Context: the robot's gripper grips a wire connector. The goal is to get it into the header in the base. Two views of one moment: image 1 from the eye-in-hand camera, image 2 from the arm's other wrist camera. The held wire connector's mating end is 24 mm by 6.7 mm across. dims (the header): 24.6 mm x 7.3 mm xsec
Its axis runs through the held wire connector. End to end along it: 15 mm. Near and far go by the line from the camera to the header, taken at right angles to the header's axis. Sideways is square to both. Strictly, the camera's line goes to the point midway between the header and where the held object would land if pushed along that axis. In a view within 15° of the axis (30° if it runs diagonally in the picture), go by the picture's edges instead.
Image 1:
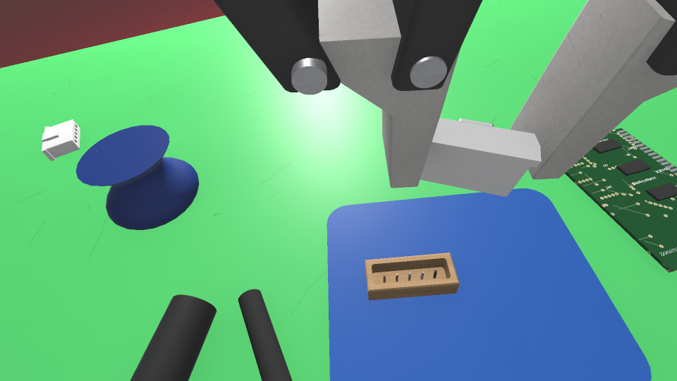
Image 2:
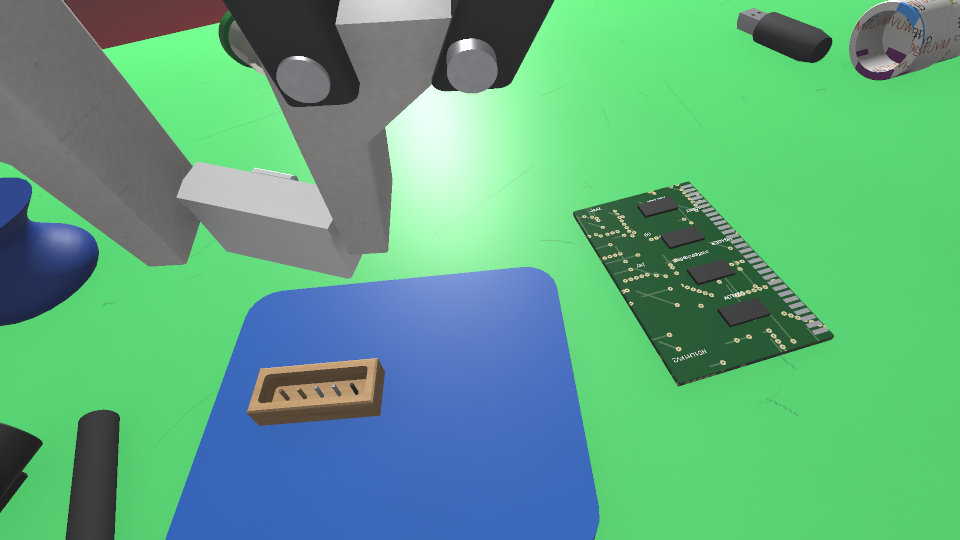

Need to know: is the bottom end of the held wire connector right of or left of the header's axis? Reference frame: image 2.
Right
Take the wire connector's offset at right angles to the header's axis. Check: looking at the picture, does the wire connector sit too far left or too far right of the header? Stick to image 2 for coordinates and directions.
Too far right
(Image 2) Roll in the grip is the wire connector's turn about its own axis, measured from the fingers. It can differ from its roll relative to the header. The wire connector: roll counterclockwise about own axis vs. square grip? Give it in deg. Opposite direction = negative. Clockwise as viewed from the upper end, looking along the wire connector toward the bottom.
-18
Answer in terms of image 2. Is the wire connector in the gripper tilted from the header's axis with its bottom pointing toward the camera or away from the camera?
Away
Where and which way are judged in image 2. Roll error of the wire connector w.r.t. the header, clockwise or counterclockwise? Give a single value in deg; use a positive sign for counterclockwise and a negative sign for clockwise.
-18
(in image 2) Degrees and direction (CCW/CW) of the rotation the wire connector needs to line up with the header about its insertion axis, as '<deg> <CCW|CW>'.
18 CCW
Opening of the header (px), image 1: (410, 271)
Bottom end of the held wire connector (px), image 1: (456, 176)
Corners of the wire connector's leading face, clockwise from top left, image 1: (410, 156), (507, 175), (507, 197), (406, 177)
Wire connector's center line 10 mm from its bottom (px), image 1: (468, 151)
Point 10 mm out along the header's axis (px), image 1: (412, 255)
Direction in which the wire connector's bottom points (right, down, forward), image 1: [0.03, 0.52, 0.85]
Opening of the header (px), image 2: (313, 384)
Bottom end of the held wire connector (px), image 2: (295, 250)
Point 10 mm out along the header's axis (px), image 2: (296, 361)
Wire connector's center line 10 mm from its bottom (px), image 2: (272, 214)
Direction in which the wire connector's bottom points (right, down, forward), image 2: [0.03, 0.52, 0.85]
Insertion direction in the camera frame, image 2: [0.10, 0.66, 0.74]
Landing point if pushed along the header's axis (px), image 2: (359, 363)
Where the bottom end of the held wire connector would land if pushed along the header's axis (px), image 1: (438, 256)
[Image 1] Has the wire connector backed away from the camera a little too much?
Yes
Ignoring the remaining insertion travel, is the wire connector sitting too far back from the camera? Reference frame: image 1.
Yes.
